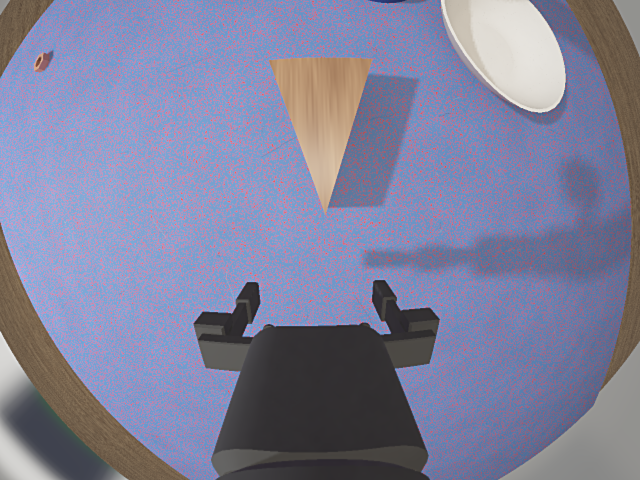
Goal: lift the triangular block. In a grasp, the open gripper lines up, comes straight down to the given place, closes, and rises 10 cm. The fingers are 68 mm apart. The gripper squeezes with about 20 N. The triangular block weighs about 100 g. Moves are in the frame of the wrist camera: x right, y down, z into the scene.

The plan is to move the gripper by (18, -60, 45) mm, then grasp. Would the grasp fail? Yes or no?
No

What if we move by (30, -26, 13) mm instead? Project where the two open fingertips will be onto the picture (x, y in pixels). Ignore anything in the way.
(309, 249) and (411, 247)

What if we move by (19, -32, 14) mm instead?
(292, 239) and (396, 237)

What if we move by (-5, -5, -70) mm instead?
(201, 318) and (397, 317)
